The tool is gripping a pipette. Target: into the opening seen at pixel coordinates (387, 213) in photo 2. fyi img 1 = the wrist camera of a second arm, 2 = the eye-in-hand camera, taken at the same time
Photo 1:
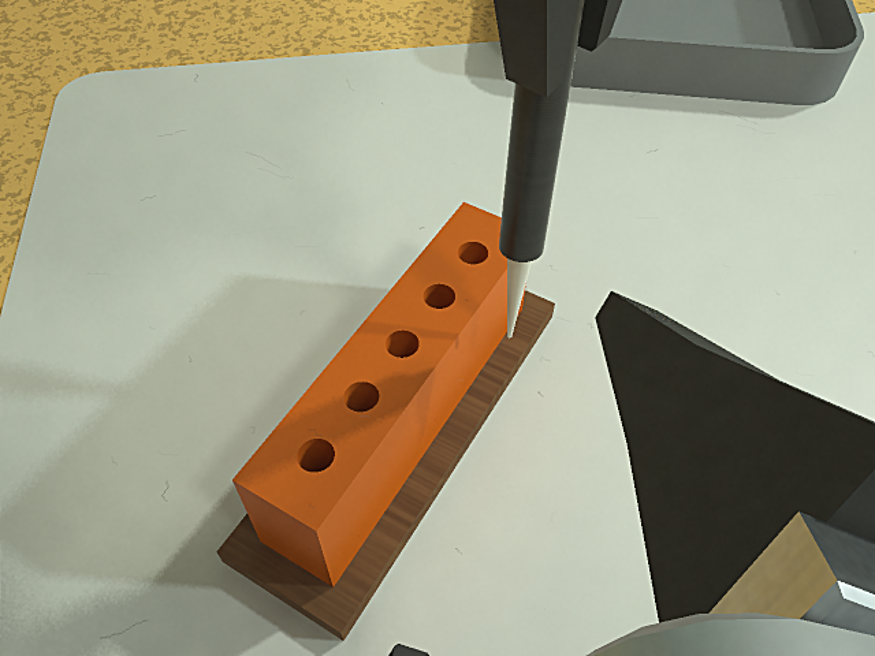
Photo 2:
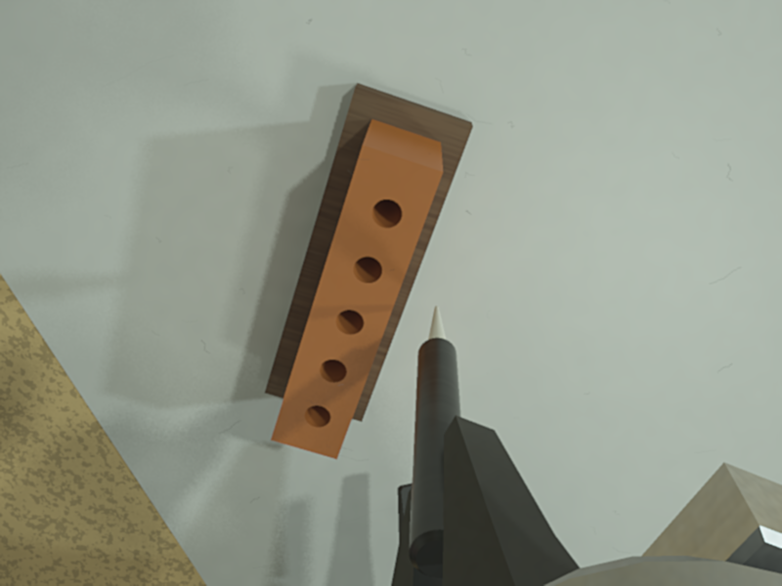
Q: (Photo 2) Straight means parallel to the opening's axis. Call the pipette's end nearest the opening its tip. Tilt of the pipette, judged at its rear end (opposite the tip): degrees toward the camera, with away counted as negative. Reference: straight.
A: 3°
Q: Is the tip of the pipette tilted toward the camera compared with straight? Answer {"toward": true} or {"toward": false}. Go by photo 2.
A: {"toward": false}
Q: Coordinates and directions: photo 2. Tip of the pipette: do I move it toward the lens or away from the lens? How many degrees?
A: Toward the lens, 3°
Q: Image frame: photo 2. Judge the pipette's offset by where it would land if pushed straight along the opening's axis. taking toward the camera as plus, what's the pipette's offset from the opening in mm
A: -23.9 mm
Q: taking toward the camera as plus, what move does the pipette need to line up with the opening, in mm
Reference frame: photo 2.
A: +23.9 mm
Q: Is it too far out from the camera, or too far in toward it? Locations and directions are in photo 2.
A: Too far out from the camera, 23.9 mm.
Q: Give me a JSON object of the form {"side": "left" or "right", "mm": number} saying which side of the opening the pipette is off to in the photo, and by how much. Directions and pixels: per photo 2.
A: {"side": "right", "mm": 13.6}
